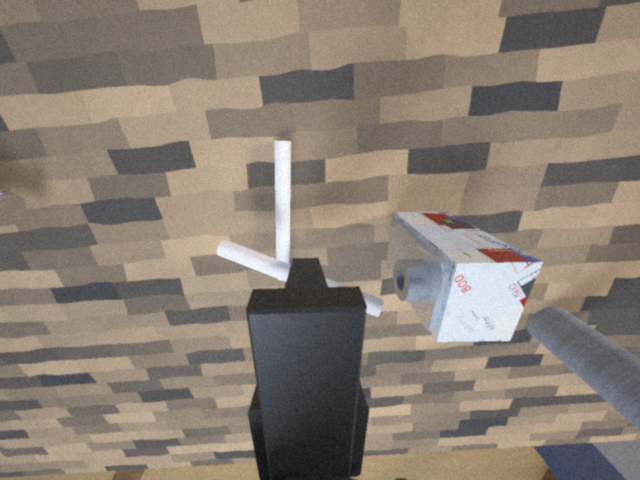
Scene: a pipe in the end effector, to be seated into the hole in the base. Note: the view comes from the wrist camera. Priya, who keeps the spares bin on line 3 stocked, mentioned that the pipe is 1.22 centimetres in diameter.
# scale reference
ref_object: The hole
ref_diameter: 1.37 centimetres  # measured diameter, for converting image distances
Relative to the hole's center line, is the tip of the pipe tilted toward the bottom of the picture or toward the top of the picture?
down

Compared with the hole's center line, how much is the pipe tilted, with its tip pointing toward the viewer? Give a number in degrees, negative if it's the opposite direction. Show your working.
If it were straight, the pipe would be seen about 74° from end-on
It's seen about 77° from end-on
Its rear end leans 77 - 74 = 3° away from the viewer, so its tip points toward the viewer
=> 3

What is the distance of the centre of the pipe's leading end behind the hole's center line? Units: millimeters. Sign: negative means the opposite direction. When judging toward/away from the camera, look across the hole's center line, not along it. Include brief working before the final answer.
Tip at [379, 307], hole at [400, 279]
Gap along the axis ≈ 10.7 mm
Pushed straight in, it lands at [395, 307]
Its miss has a component of 7.1 px away from the viewer
Scale that way ≈ 0.55 px/mm
Offset = 7.1 / 0.55 = 12.9 mm
=> 12.9

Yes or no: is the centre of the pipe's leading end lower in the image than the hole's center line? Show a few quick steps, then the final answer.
Tip at [379, 307], hole at [400, 279]
Gap along the axis ≈ 10.7 mm
Pushed straight in, it lands at [395, 307]
Its miss has a component of 27.9 px toward the bottom of the picture
Scale that way ≈ 1.58 px/mm
Offset = 27.9 / 1.58 = 17.7 mm
=> yes

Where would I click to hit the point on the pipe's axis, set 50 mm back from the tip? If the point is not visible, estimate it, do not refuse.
[309, 281]

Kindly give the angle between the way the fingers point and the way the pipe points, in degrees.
106°

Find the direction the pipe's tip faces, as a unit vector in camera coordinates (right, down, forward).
[0.93, 0.34, -0.12]

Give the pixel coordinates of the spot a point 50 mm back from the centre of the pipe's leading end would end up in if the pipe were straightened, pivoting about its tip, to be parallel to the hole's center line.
[304, 309]
